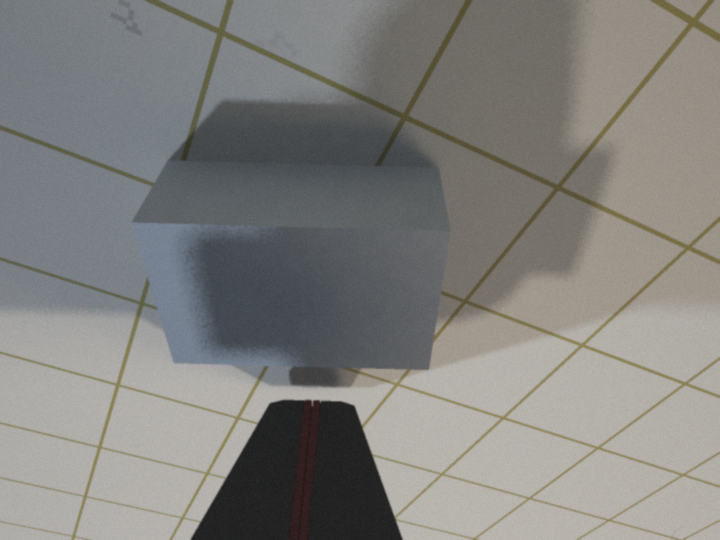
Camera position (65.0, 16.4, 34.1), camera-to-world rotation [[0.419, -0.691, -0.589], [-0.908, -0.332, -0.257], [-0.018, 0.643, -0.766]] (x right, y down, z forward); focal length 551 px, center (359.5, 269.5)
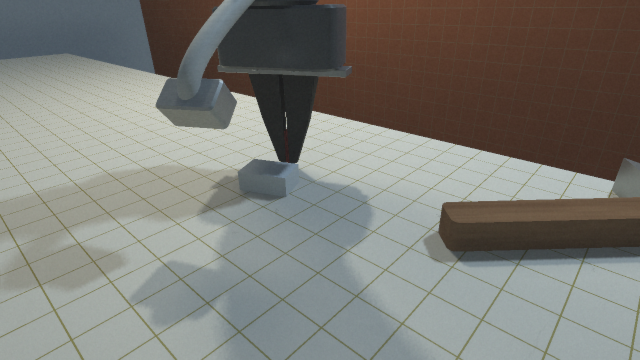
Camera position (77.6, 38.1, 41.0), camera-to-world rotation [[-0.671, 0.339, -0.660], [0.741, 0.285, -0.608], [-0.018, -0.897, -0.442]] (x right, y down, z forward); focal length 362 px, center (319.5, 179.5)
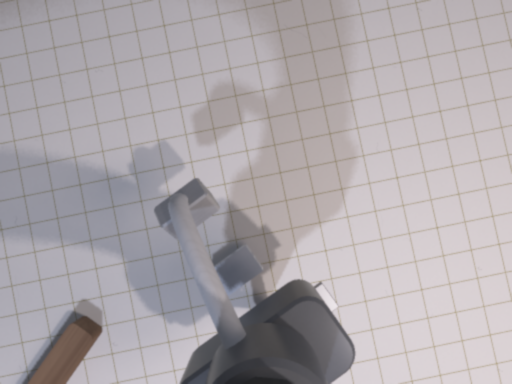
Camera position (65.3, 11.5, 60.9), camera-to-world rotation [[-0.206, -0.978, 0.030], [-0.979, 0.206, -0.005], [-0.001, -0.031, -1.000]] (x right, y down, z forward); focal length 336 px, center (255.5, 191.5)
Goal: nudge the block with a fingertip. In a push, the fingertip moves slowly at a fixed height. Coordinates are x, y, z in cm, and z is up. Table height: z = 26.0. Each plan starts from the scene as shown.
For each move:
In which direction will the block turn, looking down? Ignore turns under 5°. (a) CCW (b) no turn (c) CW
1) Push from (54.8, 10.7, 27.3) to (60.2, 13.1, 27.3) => a
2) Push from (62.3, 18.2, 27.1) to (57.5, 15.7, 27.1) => a
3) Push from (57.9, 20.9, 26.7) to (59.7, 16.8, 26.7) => c
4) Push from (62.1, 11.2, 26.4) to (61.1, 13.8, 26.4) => a
